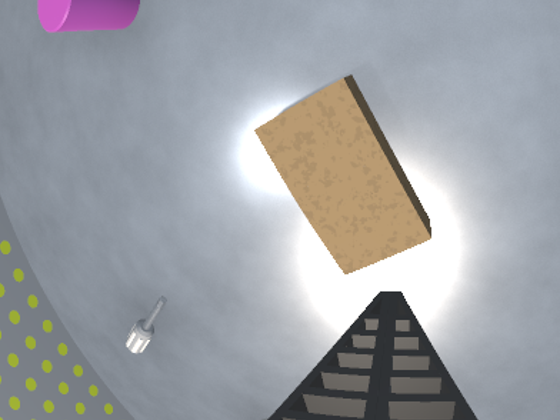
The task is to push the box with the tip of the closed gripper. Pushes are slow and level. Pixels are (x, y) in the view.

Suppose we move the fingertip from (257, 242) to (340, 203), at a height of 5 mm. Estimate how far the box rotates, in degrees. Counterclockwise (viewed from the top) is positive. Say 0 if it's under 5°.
16
